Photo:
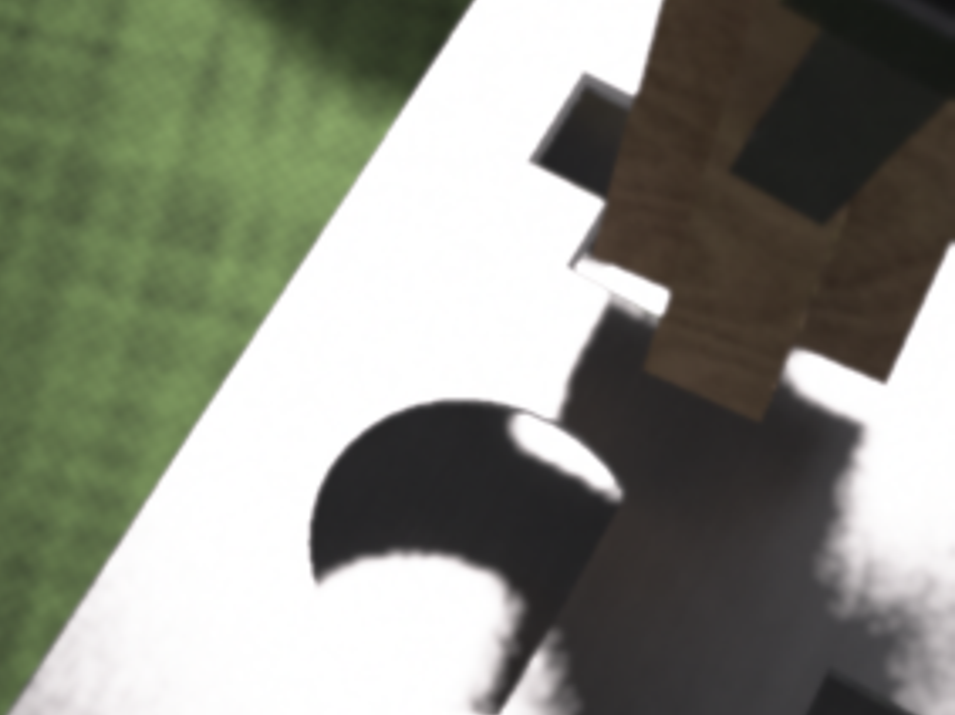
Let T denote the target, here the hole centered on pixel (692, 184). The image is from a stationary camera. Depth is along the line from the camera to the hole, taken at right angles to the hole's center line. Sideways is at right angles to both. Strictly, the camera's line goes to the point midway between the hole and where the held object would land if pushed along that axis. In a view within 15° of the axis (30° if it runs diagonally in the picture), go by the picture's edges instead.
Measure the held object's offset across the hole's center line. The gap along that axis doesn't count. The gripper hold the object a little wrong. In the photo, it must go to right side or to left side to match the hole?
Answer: Left side

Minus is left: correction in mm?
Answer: -8.9 mm

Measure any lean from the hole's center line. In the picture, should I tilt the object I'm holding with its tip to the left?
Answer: Yes

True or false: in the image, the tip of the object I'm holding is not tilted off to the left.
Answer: True

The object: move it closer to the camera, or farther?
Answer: Farther

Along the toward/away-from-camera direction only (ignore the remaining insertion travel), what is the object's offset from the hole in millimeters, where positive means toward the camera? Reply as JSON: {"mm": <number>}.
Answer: {"mm": 14.4}

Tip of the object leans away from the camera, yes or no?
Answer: No

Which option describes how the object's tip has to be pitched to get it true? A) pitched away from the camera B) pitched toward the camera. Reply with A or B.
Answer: A

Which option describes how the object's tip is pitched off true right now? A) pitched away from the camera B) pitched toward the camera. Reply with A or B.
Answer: B

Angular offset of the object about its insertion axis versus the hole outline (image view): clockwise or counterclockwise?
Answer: counterclockwise

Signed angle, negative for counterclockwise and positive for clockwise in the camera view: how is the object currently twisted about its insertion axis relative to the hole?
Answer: -3°

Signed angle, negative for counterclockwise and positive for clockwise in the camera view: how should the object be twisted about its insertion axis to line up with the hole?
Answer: 3°
